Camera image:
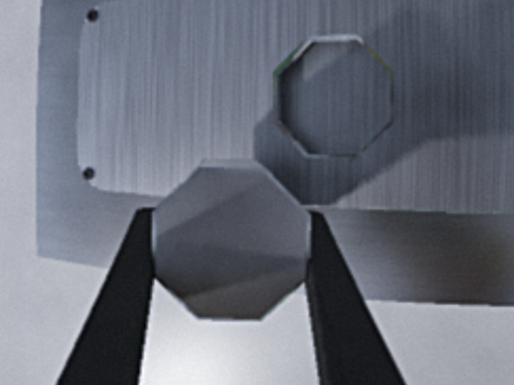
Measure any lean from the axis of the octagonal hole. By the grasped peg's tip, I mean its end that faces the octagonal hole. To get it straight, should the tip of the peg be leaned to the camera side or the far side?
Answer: Lean it 22° to the camera side.
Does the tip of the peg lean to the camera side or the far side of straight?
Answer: It leans to the far side, by 22°.
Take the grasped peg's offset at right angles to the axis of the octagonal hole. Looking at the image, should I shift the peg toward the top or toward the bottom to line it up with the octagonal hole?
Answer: Shift it toward the top of the image.
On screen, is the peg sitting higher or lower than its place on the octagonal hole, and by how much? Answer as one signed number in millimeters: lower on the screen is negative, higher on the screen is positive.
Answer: -27 mm
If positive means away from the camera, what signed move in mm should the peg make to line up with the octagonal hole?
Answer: -29 mm
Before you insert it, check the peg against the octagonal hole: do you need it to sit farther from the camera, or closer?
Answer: Closer
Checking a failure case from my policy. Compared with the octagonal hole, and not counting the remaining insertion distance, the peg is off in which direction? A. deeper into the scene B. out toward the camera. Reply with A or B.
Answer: A
